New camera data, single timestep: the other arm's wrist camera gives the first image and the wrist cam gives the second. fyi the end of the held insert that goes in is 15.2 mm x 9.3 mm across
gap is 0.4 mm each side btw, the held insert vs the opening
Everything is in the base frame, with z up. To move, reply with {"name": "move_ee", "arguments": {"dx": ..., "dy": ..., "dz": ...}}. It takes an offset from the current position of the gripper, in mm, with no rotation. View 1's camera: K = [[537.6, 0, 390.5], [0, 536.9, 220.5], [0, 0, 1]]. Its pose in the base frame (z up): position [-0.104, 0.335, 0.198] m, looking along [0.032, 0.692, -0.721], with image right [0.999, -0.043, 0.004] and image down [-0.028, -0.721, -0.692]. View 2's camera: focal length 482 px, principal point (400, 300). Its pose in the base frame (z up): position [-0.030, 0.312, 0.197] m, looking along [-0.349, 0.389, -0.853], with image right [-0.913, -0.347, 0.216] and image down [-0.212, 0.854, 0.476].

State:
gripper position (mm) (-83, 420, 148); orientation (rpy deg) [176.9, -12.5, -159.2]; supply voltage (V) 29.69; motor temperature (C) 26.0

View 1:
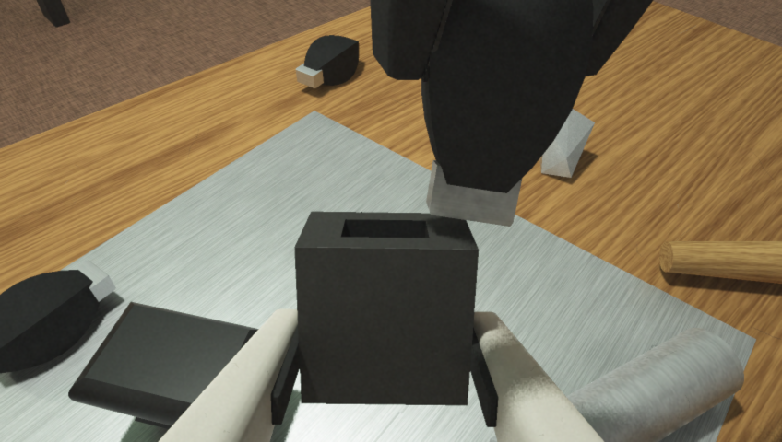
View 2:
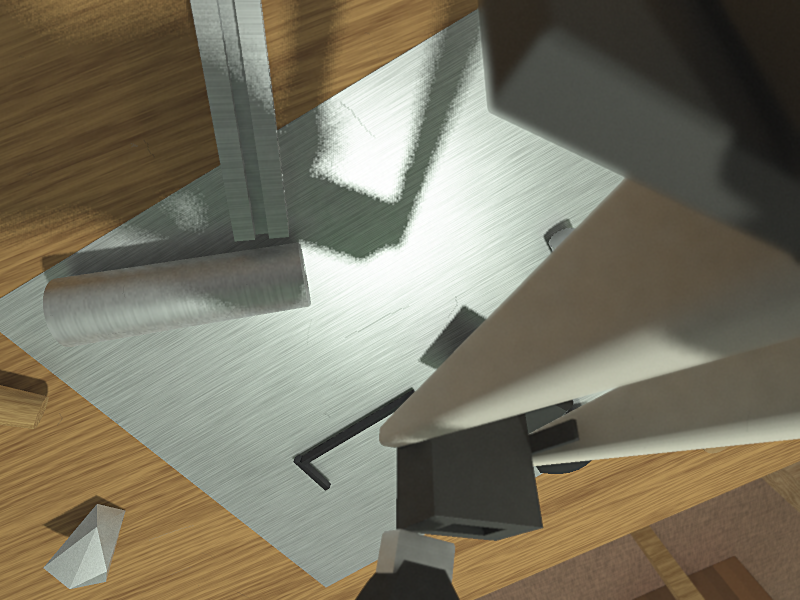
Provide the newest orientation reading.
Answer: [176.9, -12.5, -159.2]
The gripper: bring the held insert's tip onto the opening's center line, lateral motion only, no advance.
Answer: {"name": "move_ee", "arguments": {"dx": -15, "dy": 1, "dz": 0}}
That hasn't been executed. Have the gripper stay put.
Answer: {"name": "move_ee", "arguments": {"dx": 0, "dy": 0, "dz": 0}}
